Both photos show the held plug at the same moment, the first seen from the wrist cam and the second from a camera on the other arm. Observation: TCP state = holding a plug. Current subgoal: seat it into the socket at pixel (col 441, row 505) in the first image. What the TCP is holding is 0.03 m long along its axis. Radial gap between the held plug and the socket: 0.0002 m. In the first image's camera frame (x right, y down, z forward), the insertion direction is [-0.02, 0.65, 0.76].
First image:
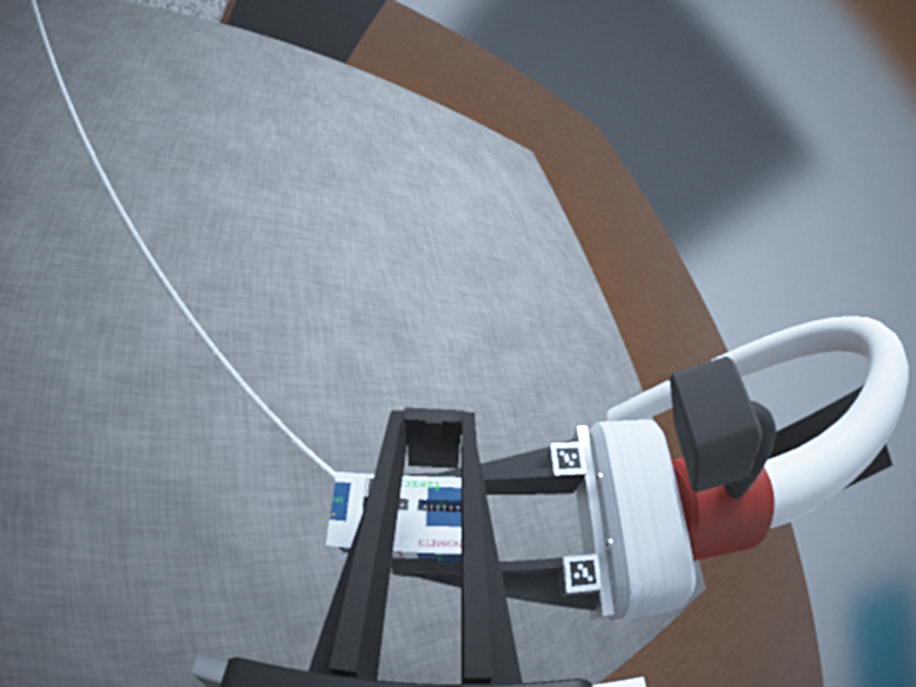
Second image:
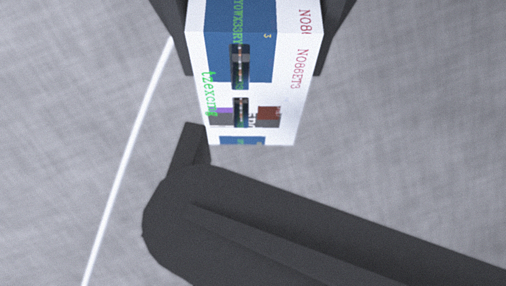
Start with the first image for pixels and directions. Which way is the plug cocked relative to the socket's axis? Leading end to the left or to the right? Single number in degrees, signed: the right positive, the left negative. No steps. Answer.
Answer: -2

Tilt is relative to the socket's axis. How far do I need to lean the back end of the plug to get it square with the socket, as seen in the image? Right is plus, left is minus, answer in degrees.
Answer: -2°
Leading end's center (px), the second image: (199, 142)
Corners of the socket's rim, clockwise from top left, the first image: (417, 498), (465, 500), (464, 512), (417, 511)

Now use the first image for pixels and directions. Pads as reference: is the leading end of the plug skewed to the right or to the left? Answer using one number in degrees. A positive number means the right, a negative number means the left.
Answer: -1

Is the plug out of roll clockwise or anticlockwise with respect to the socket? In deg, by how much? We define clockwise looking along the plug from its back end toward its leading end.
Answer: 1 degree clockwise
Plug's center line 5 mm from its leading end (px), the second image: (194, 158)
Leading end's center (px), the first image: (433, 462)
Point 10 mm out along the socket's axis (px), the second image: (239, 96)
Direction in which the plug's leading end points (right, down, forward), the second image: [0.20, -0.86, 0.47]
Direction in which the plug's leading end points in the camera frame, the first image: [-0.04, 0.79, 0.61]
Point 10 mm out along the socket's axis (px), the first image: (440, 498)
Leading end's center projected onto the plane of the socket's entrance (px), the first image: (435, 483)
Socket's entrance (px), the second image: (239, 69)

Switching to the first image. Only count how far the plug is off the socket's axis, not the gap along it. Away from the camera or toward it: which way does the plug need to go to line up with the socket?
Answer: toward

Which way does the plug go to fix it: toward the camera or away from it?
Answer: Toward the camera, 11.0 mm.

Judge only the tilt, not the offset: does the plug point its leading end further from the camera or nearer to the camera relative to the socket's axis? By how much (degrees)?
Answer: 12 degrees nearer

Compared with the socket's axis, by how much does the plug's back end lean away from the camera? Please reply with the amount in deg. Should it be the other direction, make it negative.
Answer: 12
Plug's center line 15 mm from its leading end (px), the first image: (433, 440)
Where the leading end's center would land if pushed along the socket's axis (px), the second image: (205, 75)

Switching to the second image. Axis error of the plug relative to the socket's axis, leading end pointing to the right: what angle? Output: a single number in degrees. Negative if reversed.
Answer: 12

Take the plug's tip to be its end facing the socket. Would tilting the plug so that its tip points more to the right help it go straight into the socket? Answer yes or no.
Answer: no
